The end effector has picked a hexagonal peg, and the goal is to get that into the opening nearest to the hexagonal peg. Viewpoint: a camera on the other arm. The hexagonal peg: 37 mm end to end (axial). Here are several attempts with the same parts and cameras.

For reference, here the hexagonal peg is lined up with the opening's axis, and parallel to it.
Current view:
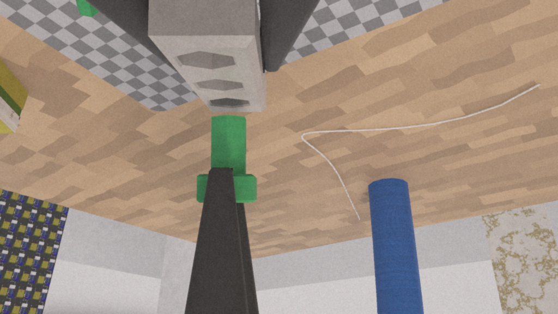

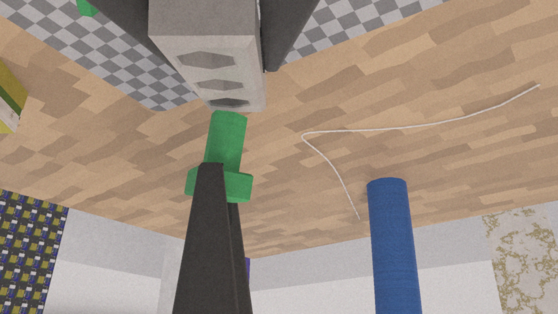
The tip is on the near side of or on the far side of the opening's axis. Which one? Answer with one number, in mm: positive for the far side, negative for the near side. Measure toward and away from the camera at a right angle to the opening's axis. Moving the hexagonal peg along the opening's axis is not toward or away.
0.0
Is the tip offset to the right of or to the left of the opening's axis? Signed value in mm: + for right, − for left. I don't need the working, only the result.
0.1
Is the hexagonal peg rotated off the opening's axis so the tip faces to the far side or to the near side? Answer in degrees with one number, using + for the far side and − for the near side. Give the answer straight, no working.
4.4
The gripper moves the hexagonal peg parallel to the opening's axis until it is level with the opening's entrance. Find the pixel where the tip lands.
(229, 103)
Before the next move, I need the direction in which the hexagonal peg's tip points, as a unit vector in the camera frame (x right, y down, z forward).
[0.14, -0.97, 0.18]
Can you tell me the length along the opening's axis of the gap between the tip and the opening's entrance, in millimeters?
5.6
